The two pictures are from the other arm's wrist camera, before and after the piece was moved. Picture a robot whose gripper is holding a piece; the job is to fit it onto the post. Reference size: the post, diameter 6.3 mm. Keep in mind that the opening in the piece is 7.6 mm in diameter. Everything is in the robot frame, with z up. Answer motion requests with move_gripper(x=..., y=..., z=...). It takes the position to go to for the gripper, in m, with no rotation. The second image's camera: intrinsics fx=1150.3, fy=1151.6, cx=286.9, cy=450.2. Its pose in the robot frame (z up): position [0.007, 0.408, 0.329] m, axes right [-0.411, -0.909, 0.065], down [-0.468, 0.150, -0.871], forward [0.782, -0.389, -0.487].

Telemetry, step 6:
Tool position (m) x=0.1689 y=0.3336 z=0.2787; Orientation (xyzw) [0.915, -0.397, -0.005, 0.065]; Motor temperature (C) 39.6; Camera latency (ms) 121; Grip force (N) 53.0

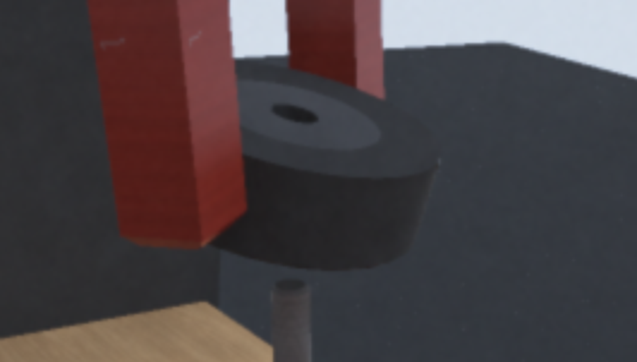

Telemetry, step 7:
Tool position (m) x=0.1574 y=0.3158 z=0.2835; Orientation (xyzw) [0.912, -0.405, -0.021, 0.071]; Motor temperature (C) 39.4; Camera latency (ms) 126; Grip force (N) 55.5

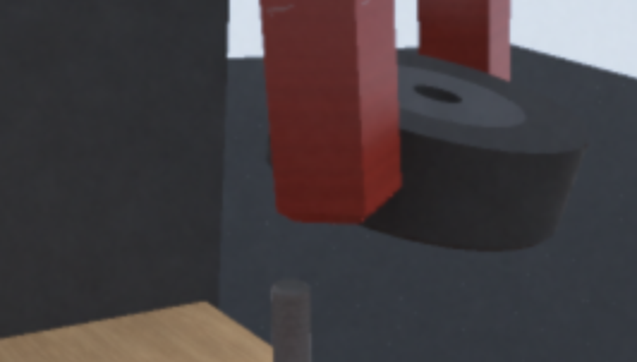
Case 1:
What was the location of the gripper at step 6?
x=0.1689 y=0.3336 z=0.2787
